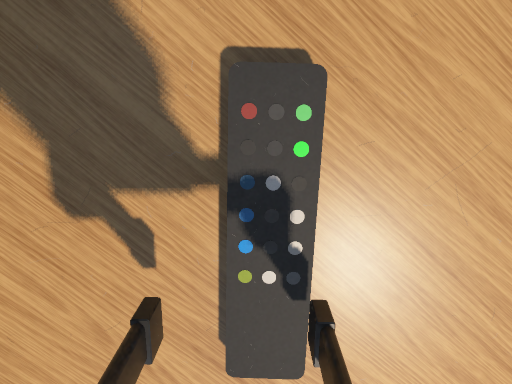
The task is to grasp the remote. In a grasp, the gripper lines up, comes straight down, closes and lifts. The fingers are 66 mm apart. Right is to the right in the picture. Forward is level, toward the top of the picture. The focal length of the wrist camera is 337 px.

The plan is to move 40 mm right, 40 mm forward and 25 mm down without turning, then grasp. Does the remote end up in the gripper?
No.

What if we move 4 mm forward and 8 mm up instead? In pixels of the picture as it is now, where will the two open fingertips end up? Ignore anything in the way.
(156, 320) and (311, 323)

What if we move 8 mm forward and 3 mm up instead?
(159, 306) and (310, 308)
